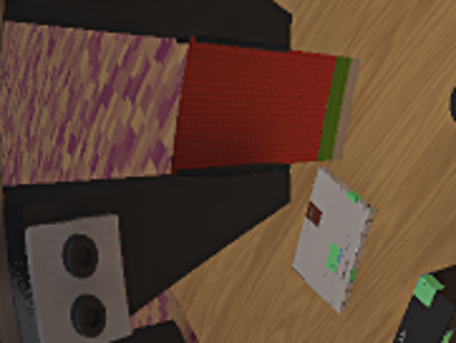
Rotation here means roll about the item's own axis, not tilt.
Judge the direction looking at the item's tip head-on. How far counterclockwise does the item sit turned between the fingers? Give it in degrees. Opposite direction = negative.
14
